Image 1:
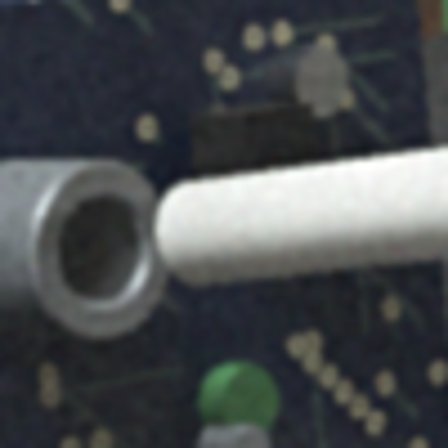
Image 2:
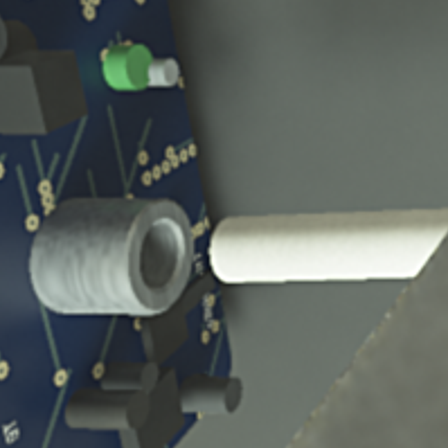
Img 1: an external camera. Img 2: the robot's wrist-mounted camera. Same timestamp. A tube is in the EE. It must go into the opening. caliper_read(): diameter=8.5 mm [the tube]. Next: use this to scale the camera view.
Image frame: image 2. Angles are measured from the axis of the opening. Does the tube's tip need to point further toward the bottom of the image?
No
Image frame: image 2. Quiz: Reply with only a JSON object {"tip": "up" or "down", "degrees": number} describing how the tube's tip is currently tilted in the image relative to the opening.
{"tip": "down", "degrees": 2}
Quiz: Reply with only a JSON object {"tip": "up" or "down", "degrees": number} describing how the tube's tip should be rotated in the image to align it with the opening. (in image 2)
{"tip": "up", "degrees": 2}
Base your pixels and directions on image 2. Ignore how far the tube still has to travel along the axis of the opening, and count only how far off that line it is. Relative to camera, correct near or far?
Far
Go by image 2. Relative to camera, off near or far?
Near
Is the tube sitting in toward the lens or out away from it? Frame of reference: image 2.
in
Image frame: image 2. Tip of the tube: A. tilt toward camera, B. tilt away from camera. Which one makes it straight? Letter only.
A
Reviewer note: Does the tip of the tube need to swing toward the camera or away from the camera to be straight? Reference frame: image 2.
The tip needs to swing 6° toward the camera.
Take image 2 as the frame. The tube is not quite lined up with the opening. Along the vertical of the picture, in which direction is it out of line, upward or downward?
Upward
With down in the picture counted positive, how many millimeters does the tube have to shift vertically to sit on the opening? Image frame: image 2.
1 mm
